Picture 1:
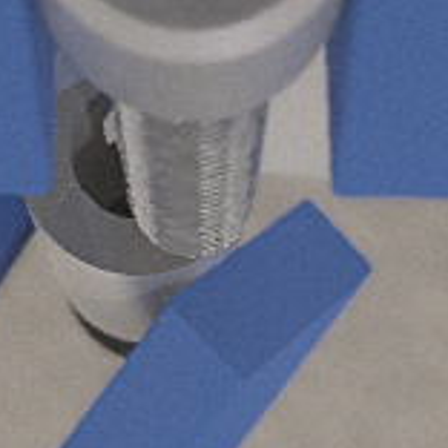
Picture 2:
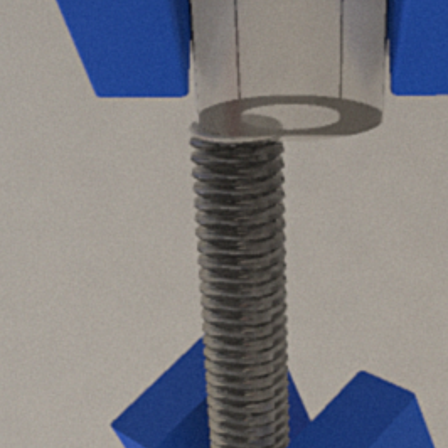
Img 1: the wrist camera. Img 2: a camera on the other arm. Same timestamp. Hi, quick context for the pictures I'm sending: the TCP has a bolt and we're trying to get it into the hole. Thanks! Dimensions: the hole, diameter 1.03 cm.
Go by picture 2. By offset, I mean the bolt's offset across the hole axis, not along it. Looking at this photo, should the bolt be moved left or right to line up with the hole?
It should be moved right.
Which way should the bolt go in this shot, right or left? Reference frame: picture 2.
It should go right.
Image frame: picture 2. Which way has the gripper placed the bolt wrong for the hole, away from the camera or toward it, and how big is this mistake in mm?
Away from the camera, 0.9 mm.
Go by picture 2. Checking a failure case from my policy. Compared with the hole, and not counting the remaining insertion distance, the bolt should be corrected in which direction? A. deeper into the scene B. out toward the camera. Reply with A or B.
B
